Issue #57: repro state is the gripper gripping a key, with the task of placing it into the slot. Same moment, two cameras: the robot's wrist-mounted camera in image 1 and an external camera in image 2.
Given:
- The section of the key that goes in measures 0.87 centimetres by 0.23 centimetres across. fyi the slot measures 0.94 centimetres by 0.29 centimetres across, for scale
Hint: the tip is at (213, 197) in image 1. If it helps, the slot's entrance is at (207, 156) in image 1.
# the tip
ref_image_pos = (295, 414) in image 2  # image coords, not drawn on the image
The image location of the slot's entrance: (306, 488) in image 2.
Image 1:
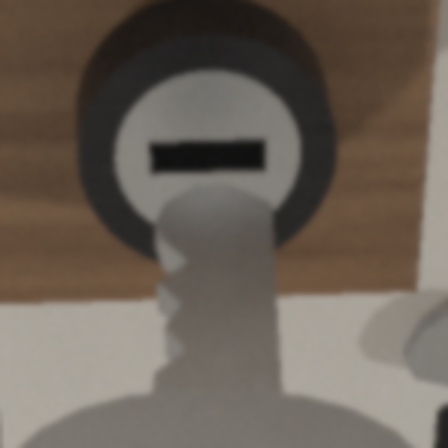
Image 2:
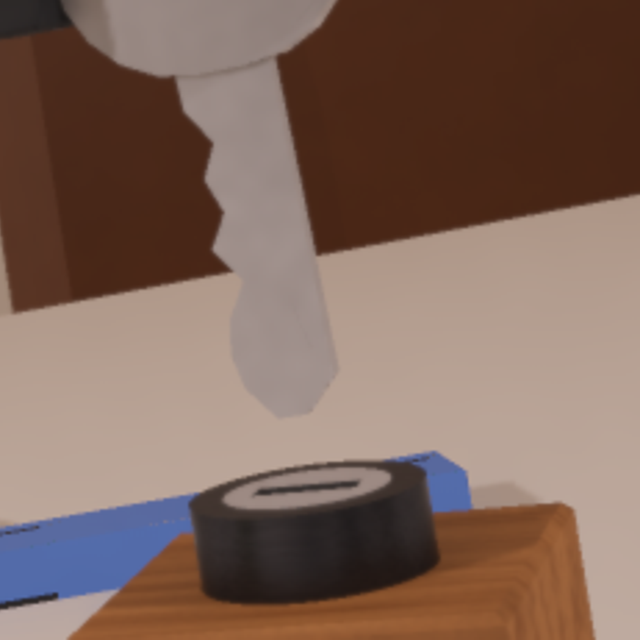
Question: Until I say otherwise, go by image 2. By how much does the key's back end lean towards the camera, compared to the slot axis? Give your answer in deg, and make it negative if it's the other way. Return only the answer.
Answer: -3
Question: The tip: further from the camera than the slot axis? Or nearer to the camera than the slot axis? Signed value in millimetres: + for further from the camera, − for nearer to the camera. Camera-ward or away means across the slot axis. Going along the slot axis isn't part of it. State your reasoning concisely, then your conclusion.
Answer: Image 2: tip at (295, 414), slot at (306, 488)
Image 1: tip at (213, 197), slot at (207, 156)
Let g be the gap along the axis, d the offset away from image 2's camera, and s the offset to the right in image 2
s ≈ 0.0 mm
In image 2 it looks 6.3 mm out along the axis: 0.98 g + 0.2 d = 6.3
In image 1 it looks 3.2 mm out along the axis: 0.48 g - 0.87 d - 0.12 s = 3.2
Solving: g = 6.5 mm, d = -0.1 mm
Answer: -0.1
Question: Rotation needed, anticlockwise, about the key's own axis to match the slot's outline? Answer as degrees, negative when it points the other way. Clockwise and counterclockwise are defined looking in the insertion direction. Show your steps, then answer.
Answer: Across its tip, its midline runs from (281, 416) to (309, 412)
Matched to the slot, that would run from (281, 416) to (309, 412)
So it's rolled about 0°
Answer: 0
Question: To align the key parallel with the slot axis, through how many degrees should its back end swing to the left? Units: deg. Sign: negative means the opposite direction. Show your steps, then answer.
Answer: Tip at (295, 414)
30 mm back along its center line: (226, 75)
If it were straight, that would be at (241, 73)
The difference has a component of 15.3 px to the left
At about 11.43 px/mm, that's 15.3 / 11.43 = 1.3 mm
Its back end leans asin(1.3 / 30) = 2° that way, so its tip points to the right
Answer: -2
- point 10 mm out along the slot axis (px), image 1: (216, 220)
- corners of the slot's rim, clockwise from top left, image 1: (148, 141), (267, 138), (266, 171), (149, 174)
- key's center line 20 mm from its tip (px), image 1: (215, 330)
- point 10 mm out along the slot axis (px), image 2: (288, 374)
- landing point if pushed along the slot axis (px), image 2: (307, 488)
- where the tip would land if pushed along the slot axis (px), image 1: (208, 156)
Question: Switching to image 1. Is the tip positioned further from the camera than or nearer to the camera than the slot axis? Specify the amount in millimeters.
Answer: 0.0 mm
